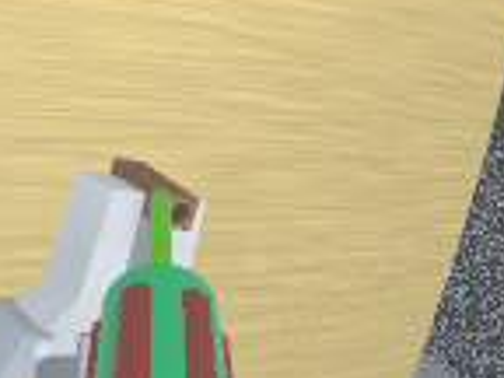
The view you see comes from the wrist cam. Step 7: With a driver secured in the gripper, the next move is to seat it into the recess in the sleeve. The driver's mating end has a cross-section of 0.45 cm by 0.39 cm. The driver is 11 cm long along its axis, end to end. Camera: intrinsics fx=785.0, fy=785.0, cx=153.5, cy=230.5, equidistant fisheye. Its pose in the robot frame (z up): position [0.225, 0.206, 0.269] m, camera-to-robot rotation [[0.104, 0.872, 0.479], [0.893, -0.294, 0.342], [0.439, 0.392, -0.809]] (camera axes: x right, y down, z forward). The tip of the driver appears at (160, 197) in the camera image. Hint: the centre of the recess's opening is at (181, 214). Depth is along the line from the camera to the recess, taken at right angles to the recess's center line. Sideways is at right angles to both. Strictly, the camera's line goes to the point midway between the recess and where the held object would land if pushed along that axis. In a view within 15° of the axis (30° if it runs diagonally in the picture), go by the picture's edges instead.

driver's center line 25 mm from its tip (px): (160, 252)
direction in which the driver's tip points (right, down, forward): [0.01, -0.46, 0.89]
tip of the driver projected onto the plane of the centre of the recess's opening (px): (154, 192)
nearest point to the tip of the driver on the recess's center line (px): (188, 218)
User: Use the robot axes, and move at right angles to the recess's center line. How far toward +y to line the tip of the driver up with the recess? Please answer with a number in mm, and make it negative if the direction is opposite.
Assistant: 6.5
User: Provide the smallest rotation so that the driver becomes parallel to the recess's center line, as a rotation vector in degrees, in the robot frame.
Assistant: [-31, 3, 1]
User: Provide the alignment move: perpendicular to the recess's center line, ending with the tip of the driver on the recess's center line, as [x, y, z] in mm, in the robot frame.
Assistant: [7.8, 6.5, -0.8]
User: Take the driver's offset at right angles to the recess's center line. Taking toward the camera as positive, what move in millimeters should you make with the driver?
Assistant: -10.2 mm
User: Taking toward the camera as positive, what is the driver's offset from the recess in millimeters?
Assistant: 10.2 mm
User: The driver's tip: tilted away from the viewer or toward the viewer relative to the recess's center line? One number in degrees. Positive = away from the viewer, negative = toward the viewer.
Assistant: 25
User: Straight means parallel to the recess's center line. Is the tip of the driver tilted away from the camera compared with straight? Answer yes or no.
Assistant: yes
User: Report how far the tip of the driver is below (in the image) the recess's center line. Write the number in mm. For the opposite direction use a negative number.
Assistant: -0.5
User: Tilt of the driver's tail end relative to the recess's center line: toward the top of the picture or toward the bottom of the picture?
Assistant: down
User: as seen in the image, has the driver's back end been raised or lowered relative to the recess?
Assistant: it's been lowered.
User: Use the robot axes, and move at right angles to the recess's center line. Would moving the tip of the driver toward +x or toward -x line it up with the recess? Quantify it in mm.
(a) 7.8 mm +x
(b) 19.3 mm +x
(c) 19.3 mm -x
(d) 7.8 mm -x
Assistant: a
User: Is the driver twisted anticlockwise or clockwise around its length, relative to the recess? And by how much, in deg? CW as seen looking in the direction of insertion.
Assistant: Can't tell exactly from this view: somewhere between 7° clockwise and 50° anticlockwise. A closer look or another angle would help.
